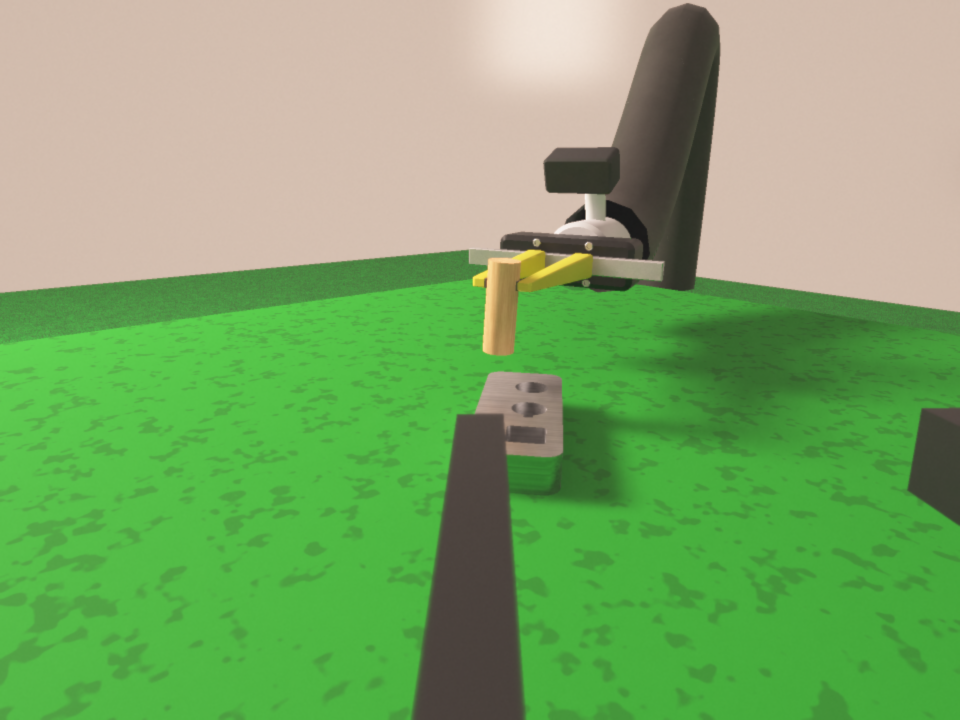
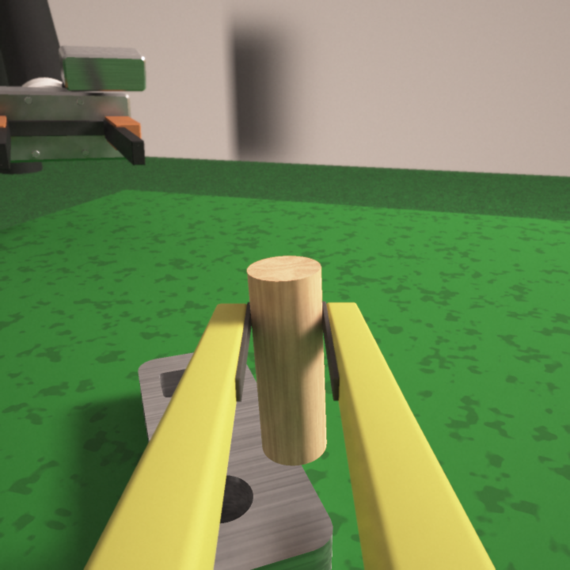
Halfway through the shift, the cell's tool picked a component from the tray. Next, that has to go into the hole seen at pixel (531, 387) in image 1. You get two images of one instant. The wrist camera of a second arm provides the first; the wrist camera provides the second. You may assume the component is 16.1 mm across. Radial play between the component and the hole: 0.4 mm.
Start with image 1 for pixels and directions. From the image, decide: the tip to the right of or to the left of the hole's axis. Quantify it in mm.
Left, 18.0 mm
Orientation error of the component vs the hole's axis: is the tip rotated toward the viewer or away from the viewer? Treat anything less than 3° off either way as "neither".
neither
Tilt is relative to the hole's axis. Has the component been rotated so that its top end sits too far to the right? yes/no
yes
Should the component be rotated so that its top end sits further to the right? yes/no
no
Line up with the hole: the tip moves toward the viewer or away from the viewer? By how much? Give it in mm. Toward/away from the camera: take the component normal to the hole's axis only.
Toward, 6.9 mm
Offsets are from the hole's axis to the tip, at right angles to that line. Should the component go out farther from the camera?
No
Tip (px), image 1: (498, 350)
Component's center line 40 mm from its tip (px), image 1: (503, 274)
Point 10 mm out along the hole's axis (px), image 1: (532, 368)
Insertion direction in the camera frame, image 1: [-0.02, 0.96, 0.29]
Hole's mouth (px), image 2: (221, 498)
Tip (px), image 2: (294, 443)
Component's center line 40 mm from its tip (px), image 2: (285, 296)
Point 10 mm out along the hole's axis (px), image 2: (218, 467)
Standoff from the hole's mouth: 17.0 mm
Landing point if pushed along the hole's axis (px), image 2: (294, 496)
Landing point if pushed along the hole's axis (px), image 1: (497, 381)
